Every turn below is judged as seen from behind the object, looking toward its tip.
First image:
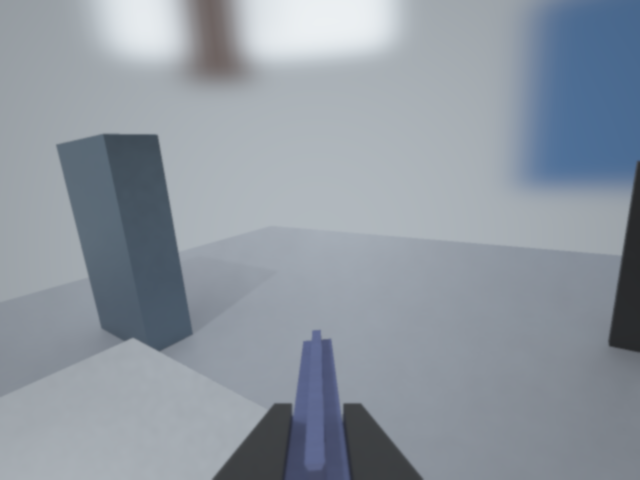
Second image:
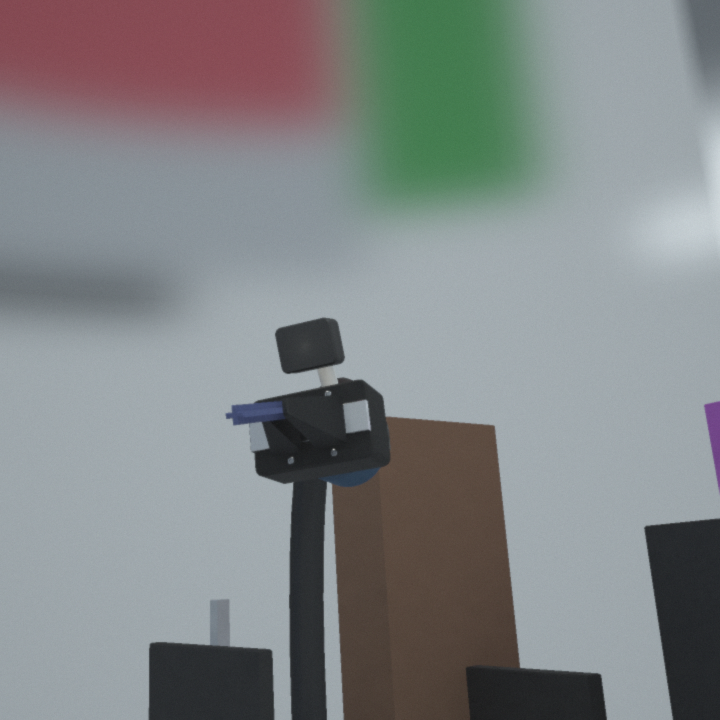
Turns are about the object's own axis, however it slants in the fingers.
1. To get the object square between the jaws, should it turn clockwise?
Yes
